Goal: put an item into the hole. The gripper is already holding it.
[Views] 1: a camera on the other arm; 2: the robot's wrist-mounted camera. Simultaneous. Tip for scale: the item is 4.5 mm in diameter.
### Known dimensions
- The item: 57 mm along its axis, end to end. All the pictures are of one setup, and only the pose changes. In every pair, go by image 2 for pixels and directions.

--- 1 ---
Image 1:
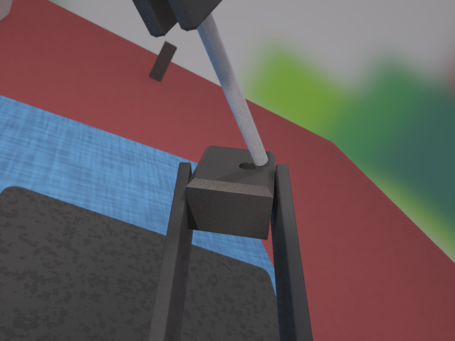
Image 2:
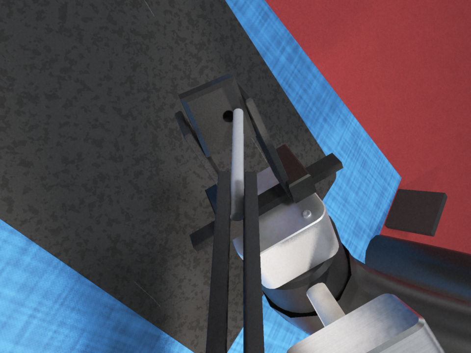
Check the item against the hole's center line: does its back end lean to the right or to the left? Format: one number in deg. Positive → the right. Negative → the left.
-12.3
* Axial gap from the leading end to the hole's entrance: 2.0 mm

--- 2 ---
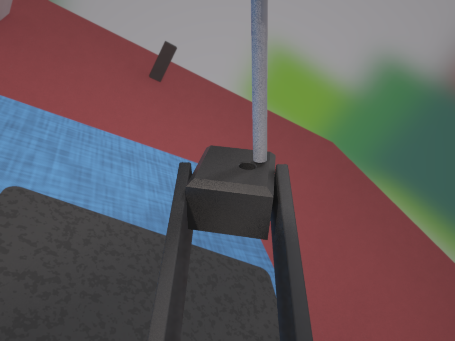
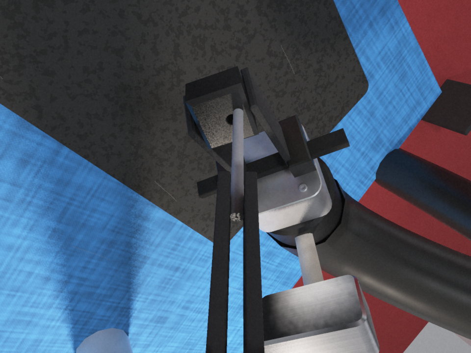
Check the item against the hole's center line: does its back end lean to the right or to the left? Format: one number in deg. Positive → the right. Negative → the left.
-5.8
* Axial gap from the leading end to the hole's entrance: 1.0 mm

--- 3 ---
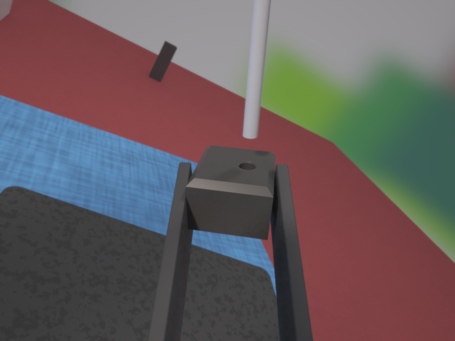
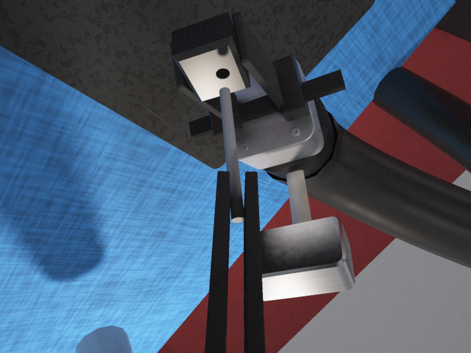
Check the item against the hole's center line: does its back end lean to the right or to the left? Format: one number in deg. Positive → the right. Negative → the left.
0.0
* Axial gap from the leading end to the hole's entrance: 10.1 mm

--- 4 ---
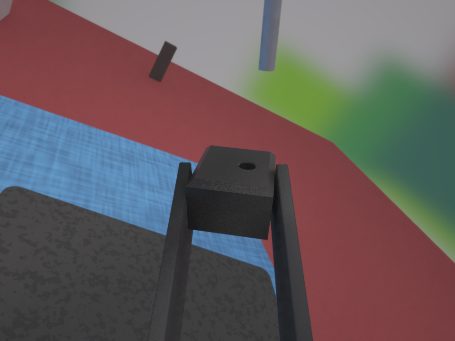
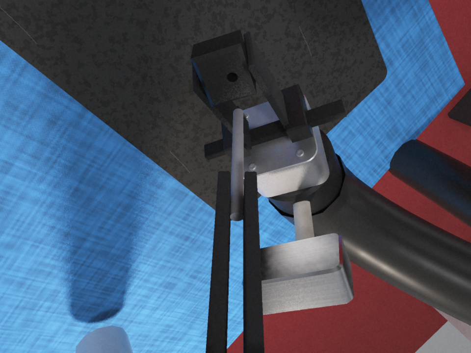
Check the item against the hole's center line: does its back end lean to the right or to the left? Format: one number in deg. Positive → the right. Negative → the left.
-0.5
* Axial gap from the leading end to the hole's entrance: 29.9 mm

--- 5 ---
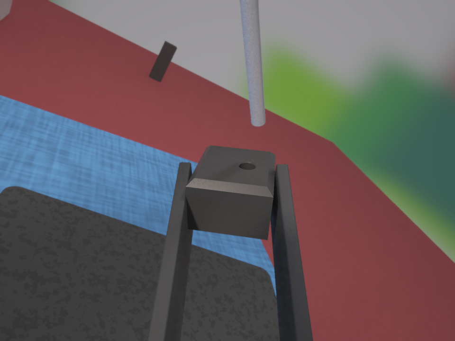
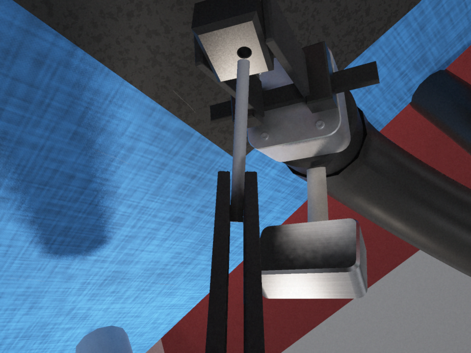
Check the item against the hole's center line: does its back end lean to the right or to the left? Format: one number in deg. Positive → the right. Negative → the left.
-1.2
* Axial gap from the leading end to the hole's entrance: 12.5 mm
